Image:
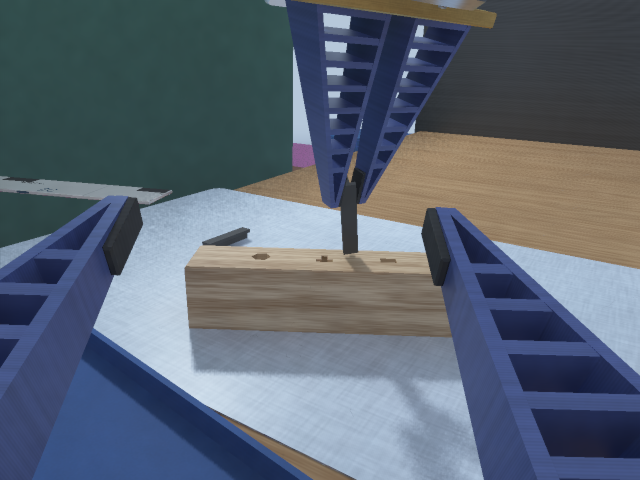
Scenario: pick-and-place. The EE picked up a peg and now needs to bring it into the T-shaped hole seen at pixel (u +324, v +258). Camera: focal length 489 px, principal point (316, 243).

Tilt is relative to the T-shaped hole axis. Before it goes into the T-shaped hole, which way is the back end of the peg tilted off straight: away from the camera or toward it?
The back end is tilted 19.2° toward the camera.

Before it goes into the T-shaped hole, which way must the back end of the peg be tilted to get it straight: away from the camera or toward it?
The back end must be tilted 19.2° away from the camera.

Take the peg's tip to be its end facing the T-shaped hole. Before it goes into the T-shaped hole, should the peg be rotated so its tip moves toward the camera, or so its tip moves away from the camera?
It should be rotated so its tip moves toward the camera.

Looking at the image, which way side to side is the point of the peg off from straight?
Right

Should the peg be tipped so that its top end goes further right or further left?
right

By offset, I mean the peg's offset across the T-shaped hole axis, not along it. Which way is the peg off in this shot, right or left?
It's off to the right.

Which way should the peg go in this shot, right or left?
It should go left.

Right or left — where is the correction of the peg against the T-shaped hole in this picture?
Left

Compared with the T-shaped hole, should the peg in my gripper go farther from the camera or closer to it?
It should go closer to the camera.

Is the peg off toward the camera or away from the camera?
away from the camera

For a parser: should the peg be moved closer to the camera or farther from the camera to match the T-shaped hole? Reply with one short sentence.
It should be moved closer to the camera.
